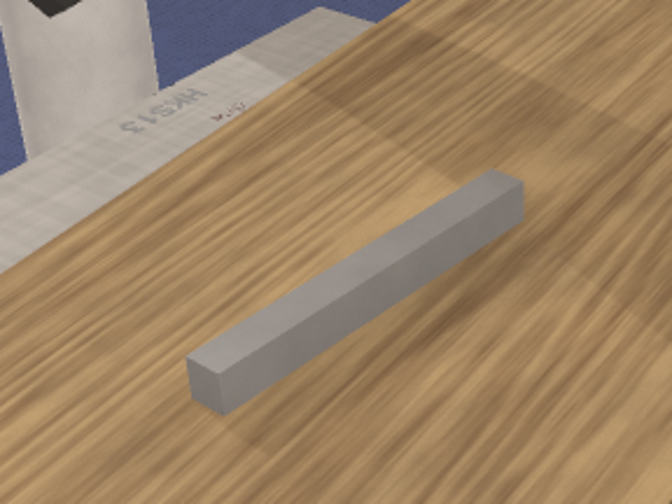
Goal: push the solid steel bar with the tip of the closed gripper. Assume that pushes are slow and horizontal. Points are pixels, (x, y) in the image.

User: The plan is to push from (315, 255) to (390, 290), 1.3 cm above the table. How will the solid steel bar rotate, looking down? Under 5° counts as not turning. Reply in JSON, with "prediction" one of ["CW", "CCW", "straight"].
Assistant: {"prediction": "CCW"}
